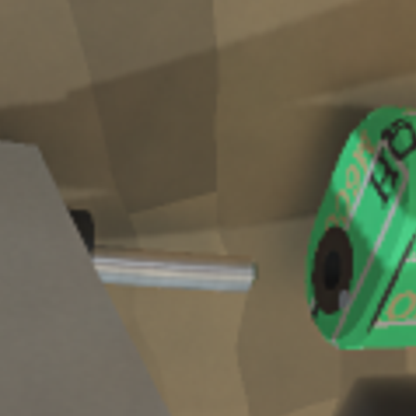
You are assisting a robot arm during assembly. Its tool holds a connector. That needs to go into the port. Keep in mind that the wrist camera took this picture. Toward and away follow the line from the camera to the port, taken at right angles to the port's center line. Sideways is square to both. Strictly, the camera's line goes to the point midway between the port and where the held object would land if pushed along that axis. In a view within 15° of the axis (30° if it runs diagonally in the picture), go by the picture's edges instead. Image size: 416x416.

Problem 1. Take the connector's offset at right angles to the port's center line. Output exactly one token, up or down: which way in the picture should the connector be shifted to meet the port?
up

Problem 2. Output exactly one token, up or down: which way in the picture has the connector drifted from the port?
down

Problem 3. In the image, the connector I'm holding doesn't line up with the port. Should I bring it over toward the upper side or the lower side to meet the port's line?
upper

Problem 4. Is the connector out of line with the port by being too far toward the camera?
No

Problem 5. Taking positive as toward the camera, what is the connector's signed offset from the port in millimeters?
-3.1 mm
